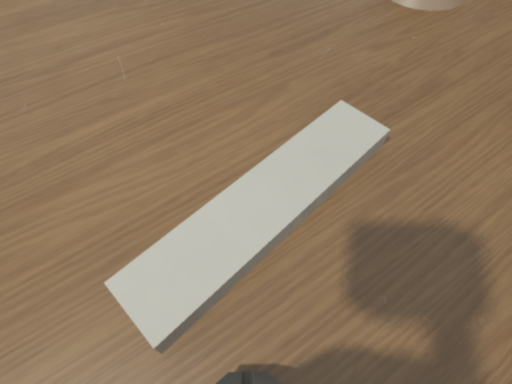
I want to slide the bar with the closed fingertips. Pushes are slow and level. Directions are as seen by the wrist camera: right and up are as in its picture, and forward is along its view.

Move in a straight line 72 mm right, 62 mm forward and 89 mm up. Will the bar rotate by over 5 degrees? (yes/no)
no
